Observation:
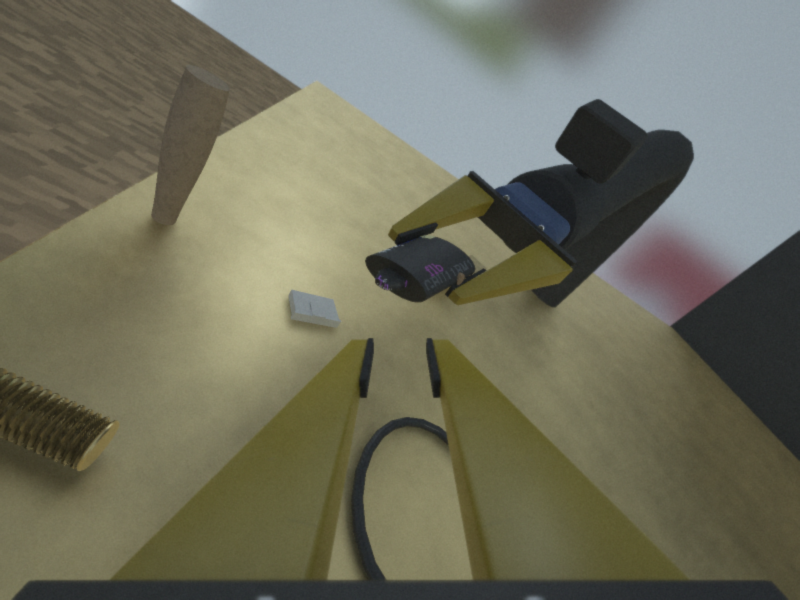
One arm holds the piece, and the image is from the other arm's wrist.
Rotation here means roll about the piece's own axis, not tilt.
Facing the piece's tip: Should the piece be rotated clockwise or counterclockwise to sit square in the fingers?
Clockwise
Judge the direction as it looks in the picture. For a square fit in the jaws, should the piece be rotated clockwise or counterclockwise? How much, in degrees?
17.4° clockwise
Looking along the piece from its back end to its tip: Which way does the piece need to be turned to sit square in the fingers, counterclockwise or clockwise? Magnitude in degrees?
17.4° counterclockwise
